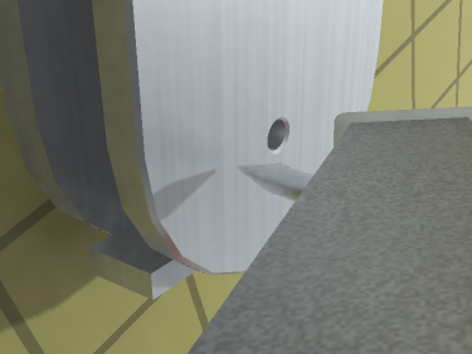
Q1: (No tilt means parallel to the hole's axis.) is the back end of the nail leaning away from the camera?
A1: no
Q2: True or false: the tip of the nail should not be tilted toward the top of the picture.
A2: False
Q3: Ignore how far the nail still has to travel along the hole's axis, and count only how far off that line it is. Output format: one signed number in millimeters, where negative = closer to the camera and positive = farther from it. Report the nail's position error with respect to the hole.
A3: -7.0
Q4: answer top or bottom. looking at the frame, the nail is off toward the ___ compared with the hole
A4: bottom
